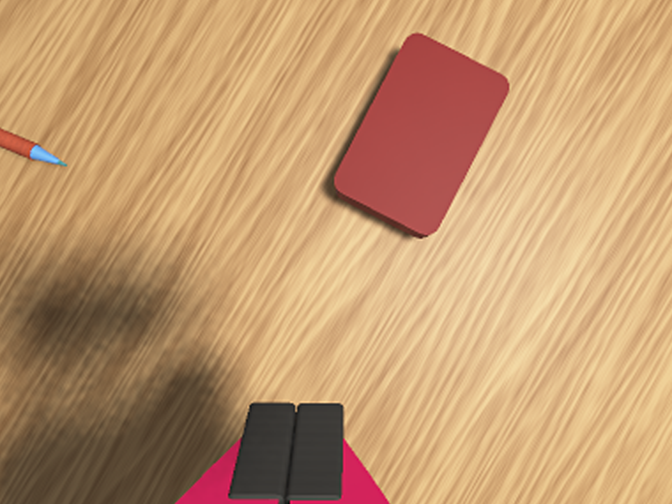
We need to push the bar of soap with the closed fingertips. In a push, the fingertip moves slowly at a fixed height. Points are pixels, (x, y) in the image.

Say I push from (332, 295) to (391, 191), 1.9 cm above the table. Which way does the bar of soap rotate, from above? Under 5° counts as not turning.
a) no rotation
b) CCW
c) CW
a

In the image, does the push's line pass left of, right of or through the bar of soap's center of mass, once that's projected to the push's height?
Through it

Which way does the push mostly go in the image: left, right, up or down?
up
